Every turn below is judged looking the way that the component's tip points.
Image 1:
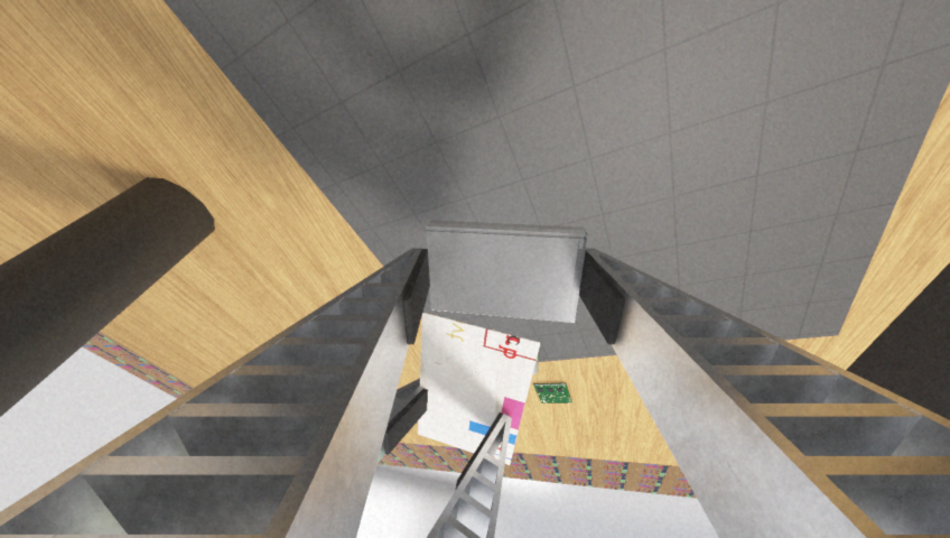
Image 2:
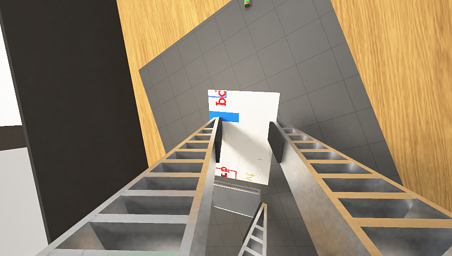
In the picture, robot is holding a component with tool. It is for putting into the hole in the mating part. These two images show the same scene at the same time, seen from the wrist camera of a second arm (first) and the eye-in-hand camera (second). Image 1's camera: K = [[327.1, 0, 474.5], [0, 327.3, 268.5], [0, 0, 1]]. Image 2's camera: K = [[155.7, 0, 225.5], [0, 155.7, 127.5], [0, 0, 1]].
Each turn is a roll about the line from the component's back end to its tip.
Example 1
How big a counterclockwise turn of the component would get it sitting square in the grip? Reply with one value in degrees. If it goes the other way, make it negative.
14

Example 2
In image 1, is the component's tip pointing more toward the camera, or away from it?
Toward
